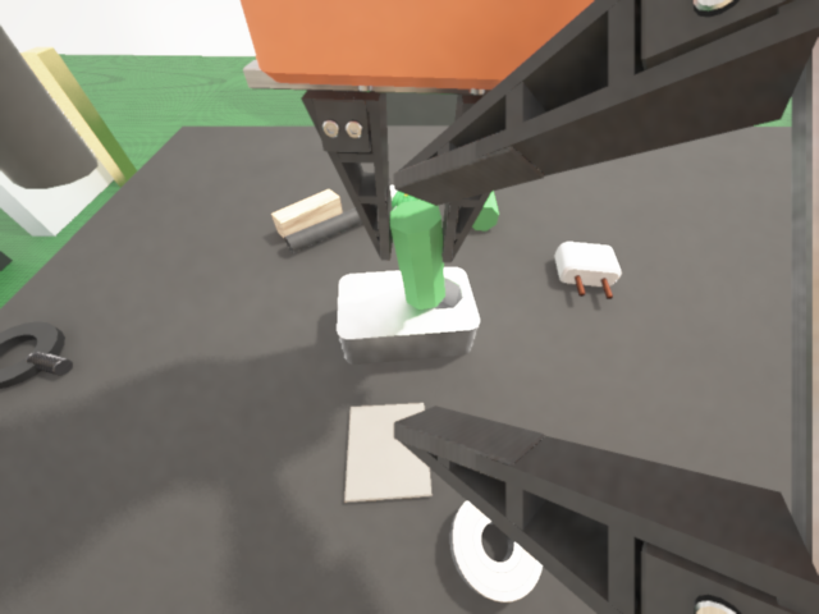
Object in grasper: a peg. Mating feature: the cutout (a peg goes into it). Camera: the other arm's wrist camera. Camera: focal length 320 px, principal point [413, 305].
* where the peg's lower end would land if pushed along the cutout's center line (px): [424, 295]
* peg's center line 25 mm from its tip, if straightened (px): [426, 263]
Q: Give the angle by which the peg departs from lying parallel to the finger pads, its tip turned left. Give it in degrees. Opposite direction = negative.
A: -7
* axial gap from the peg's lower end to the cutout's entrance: 2 mm
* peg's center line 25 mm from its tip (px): [421, 265]
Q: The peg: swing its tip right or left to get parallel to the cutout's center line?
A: left
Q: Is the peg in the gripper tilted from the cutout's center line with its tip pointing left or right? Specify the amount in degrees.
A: 7 degrees right
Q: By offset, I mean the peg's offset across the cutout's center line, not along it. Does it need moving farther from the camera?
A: Yes.
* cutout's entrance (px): [441, 292]
